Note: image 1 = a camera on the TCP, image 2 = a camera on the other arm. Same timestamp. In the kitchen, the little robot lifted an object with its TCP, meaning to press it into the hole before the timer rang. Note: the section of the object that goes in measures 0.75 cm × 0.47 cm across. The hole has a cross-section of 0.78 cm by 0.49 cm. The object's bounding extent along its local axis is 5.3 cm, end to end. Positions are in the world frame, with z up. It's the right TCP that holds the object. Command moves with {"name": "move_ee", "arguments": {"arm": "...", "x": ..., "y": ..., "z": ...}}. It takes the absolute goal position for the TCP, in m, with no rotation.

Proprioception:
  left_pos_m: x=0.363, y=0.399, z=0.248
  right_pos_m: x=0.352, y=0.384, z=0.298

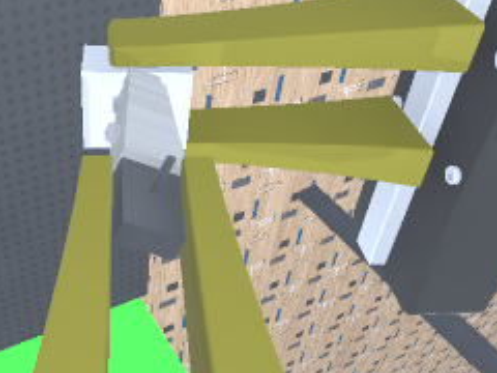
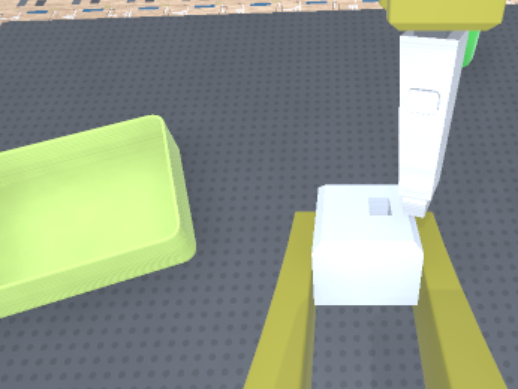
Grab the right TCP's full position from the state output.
x=0.352, y=0.384, z=0.298
